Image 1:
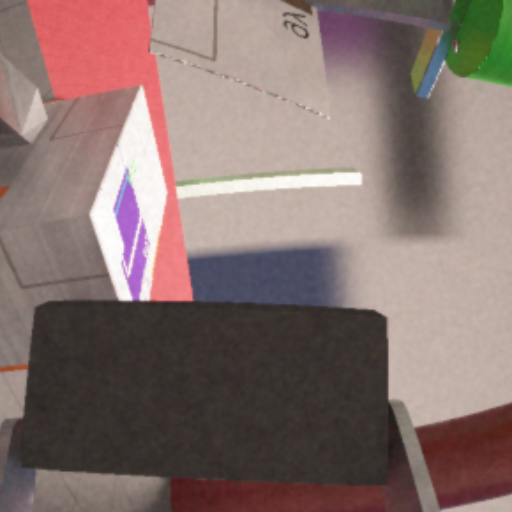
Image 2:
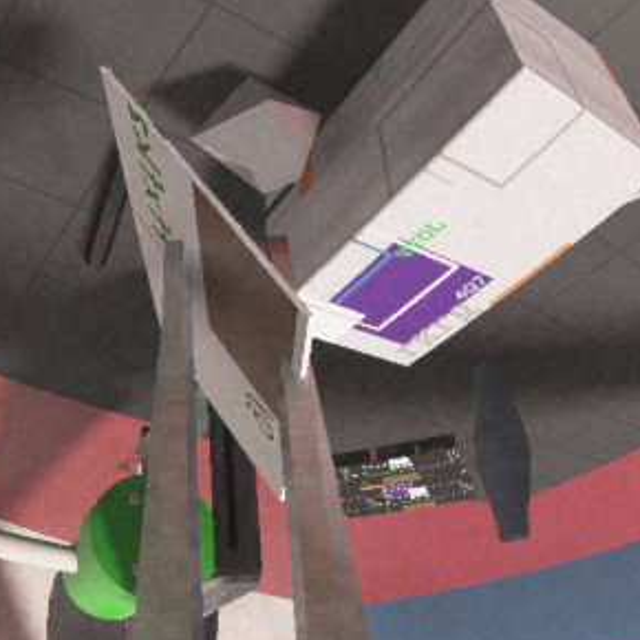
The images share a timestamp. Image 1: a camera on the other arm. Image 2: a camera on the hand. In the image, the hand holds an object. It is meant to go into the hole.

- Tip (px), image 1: (246, 84)
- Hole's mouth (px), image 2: (228, 463)

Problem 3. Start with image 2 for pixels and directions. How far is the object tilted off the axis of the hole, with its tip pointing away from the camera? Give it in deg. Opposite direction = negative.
-1
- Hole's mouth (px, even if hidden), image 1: (219, 307)
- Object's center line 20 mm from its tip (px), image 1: (245, 35)
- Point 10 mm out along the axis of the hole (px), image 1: (221, 265)
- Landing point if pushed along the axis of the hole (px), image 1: (242, 307)
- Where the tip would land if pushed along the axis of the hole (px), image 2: (228, 477)

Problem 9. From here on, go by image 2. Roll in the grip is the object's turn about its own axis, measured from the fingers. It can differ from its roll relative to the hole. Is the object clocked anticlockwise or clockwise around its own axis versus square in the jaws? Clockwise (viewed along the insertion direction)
Anticlockwise
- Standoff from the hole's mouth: 63 mm

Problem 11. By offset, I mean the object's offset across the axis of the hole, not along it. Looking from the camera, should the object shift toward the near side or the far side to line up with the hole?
Far side

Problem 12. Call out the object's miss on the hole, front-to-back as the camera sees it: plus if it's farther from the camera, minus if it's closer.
-5 mm
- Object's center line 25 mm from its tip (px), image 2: (213, 367)
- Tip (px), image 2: (218, 410)

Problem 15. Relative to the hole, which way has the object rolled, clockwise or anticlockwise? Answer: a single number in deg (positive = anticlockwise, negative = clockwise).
30

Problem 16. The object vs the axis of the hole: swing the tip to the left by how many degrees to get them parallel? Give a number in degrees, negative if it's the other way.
0

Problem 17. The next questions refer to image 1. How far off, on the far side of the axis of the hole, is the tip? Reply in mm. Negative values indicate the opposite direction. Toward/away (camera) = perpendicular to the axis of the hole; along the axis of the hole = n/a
-1

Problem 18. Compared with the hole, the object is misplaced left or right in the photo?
Right

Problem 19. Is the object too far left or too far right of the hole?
right
